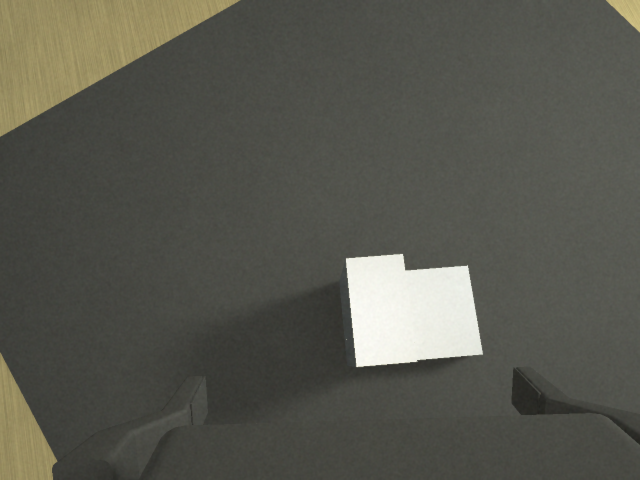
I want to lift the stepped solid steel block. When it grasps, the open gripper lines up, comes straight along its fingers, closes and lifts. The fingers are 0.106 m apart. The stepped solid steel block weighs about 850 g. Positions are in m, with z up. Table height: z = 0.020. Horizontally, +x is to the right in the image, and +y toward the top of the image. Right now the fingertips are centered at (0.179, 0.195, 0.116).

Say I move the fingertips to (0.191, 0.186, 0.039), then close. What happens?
The fingers miss it, and close on air.

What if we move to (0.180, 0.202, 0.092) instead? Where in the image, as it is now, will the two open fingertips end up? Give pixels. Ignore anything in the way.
(222, 373) and (487, 365)

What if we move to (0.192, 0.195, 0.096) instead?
(250, 390) and (522, 382)

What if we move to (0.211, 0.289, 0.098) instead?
(303, 165) and (543, 160)

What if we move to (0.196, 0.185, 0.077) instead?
(266, 412) and (516, 404)

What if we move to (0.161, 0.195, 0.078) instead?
(184, 387) and (432, 380)

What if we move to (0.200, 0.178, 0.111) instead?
(265, 445) and (569, 436)
